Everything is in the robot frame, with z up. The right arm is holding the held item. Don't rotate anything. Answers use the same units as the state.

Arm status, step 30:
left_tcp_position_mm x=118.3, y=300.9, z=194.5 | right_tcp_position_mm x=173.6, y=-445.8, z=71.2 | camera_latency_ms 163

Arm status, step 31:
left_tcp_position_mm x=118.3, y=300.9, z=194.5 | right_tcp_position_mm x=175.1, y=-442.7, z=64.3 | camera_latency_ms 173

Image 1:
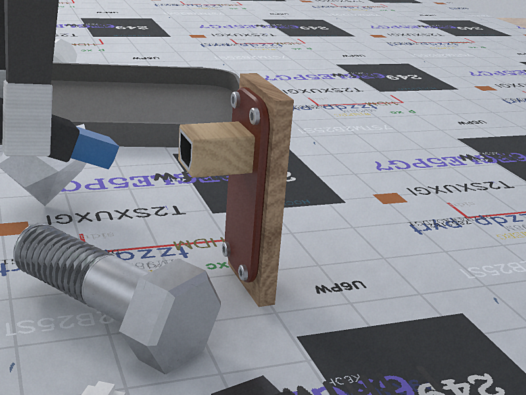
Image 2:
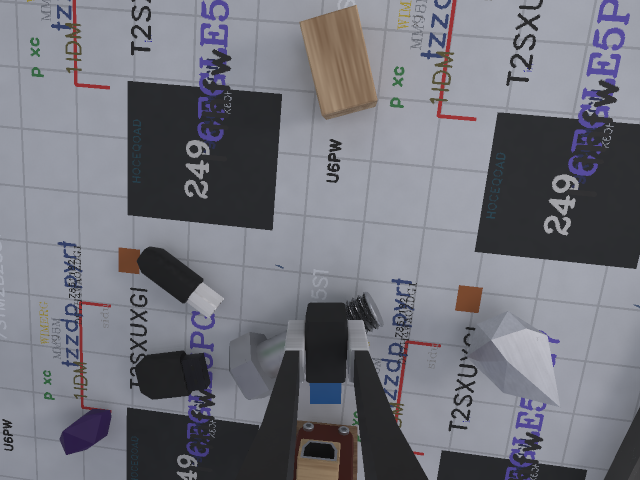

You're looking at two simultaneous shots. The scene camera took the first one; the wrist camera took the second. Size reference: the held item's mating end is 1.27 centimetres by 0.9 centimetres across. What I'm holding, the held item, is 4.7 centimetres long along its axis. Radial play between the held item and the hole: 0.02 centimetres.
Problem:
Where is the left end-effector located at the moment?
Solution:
x=118.3, y=300.9, z=194.5
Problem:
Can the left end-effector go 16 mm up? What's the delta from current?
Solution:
x=0.0, y=0.0, z=16.0
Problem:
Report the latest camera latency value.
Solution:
173 ms
